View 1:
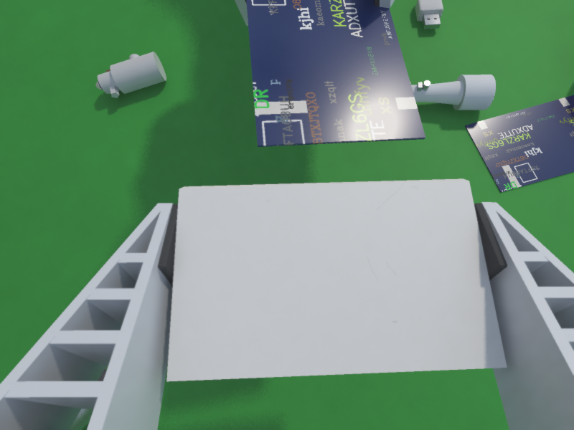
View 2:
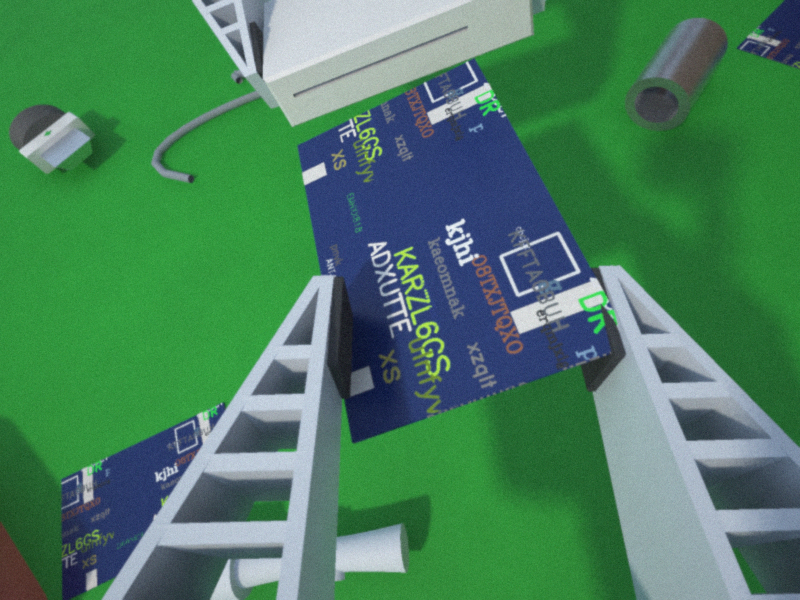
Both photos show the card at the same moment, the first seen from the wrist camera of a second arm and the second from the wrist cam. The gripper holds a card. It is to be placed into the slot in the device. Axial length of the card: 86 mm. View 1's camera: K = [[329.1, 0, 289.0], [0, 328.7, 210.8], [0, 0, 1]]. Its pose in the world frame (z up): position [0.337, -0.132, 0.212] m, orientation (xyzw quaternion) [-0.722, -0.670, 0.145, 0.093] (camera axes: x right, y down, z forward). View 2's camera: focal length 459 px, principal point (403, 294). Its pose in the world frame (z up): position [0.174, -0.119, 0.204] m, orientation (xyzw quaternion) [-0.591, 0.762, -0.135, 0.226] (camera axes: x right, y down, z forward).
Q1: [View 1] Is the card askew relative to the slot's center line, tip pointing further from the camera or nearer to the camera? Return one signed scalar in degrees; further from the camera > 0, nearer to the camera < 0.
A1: -3
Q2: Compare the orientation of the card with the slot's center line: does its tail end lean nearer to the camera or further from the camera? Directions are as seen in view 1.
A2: further
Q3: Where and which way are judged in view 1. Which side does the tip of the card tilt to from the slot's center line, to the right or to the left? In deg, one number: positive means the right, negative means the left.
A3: 4
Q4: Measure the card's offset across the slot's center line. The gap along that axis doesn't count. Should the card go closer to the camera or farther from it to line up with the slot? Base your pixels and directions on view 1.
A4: Closer
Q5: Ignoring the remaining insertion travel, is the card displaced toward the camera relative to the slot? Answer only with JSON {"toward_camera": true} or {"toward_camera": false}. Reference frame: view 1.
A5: {"toward_camera": false}
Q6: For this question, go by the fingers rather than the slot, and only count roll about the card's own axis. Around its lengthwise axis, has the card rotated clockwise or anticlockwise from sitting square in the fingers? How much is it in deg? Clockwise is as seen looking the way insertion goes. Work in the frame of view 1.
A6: anticlockwise, 18°
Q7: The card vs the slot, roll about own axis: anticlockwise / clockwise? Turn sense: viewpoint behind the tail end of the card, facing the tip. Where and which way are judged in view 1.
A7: anticlockwise
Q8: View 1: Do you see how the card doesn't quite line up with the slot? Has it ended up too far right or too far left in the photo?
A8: It's ended up too far right.
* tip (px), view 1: (343, 142)
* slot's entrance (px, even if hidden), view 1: (343, 190)
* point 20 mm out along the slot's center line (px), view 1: (338, 129)
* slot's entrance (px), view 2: (378, 63)
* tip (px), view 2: (382, 104)
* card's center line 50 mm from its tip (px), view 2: (431, 244)
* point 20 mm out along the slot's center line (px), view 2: (387, 103)
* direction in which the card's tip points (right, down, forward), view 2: [-0.24, -0.83, 0.50]
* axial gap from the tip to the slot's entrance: 0.017 m
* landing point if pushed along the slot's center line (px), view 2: (375, 71)
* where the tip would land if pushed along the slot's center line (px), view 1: (348, 192)
